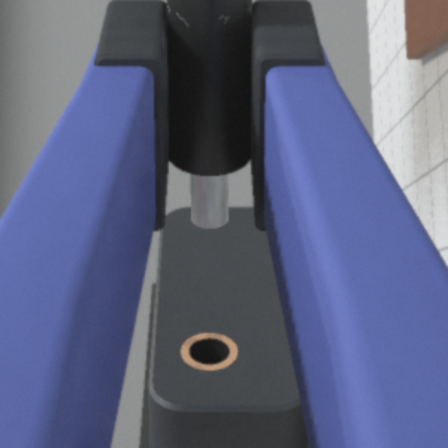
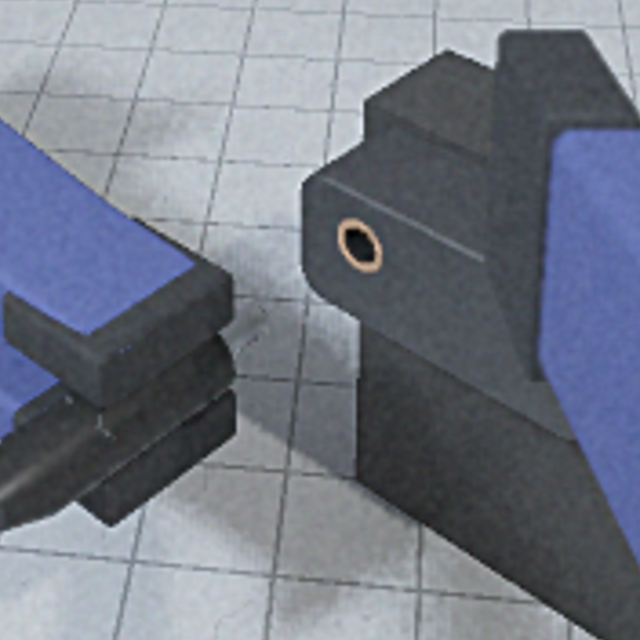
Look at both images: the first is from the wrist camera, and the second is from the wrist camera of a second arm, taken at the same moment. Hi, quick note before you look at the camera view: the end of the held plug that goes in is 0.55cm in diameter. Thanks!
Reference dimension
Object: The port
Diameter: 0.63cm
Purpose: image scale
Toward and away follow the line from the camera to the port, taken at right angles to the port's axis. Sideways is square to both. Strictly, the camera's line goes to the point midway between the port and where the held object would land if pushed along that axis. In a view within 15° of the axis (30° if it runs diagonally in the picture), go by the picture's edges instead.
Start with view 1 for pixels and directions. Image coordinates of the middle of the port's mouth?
[209, 351]

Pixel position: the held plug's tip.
[209, 223]

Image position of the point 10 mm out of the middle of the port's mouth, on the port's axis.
[209, 294]

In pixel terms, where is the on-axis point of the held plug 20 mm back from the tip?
[209, 98]

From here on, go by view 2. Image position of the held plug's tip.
[258, 315]

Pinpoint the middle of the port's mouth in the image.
[359, 245]

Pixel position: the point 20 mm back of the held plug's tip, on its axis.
[158, 384]

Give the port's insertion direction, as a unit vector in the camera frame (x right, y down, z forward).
[0.72, -0.32, 0.62]

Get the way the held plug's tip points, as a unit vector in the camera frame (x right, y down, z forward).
[0.72, -0.32, 0.62]

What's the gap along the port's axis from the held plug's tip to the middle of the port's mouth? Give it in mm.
22 mm

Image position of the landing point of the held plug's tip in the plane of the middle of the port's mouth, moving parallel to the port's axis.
[358, 245]

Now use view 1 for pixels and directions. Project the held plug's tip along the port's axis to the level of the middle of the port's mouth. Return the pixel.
[210, 352]

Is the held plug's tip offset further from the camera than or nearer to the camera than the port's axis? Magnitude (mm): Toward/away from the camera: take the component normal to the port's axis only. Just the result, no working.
0 mm

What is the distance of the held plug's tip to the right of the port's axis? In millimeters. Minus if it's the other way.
0

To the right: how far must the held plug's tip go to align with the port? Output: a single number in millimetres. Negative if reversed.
0
